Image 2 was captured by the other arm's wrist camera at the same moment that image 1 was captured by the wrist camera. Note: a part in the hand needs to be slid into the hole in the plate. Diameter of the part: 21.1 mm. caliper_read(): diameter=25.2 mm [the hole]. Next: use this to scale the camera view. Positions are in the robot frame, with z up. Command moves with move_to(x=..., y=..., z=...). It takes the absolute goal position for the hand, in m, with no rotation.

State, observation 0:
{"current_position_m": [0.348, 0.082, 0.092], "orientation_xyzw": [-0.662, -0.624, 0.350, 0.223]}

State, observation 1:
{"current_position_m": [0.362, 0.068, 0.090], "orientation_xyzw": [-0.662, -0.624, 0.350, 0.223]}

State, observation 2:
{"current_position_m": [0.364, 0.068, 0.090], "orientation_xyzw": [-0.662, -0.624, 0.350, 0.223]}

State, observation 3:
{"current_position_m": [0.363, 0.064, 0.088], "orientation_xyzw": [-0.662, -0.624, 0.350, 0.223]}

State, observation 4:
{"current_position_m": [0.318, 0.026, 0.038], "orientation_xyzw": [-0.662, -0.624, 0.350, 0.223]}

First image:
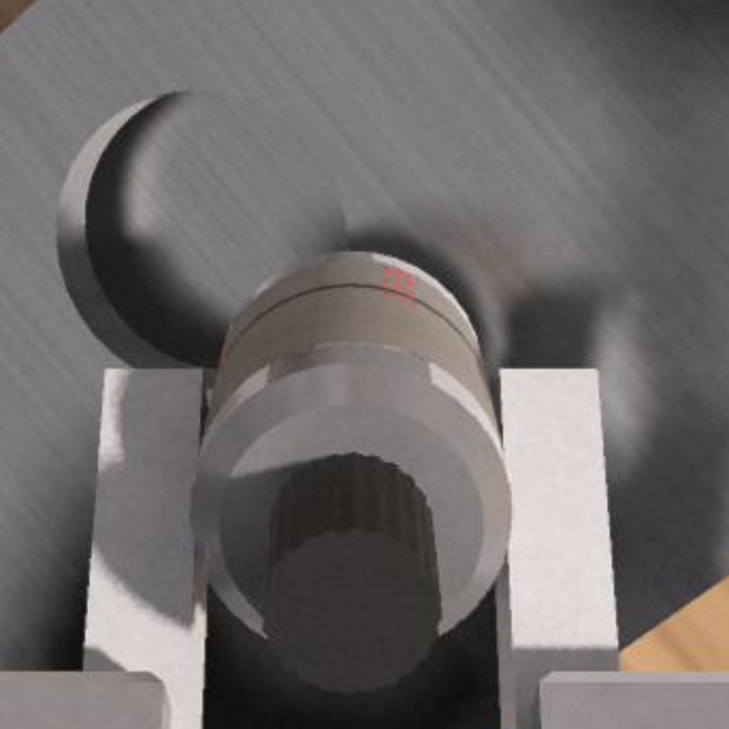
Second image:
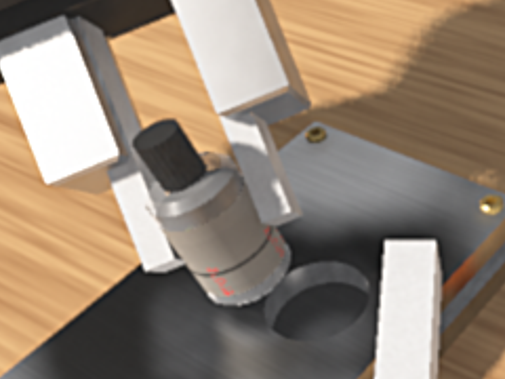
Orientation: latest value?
[-0.662, -0.624, 0.350, 0.223]

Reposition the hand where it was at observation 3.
move_to(x=0.363, y=0.064, z=0.088)

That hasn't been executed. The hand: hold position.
move_to(x=0.318, y=0.026, z=0.038)
